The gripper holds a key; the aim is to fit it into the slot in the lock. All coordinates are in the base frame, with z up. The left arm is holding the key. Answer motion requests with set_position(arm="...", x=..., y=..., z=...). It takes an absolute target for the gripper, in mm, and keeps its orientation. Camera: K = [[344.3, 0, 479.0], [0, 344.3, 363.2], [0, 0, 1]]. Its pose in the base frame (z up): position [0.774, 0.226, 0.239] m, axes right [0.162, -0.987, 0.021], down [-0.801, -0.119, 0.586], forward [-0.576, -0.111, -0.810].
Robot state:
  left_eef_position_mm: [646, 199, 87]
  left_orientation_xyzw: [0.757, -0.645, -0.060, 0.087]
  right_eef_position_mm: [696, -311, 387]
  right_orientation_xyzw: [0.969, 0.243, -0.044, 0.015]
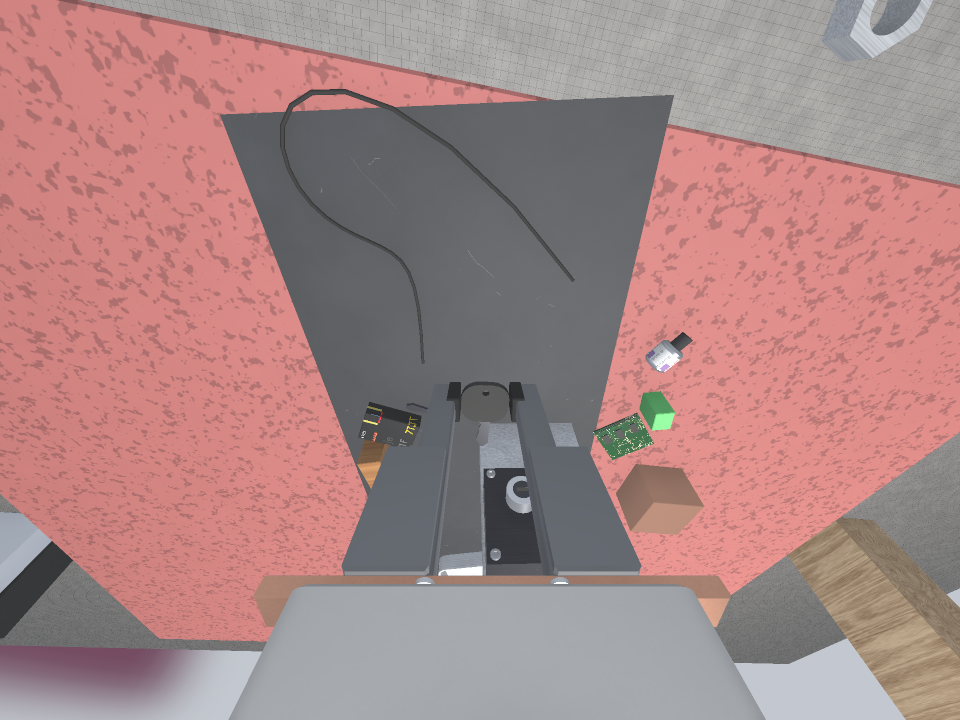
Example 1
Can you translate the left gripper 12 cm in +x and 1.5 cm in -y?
set_position(arm="left", x=766, y=184, z=87)
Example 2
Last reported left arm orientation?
[0.757, -0.645, -0.060, 0.087]
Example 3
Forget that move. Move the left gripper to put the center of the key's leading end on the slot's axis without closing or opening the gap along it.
set_position(arm="left", x=651, y=170, z=92)
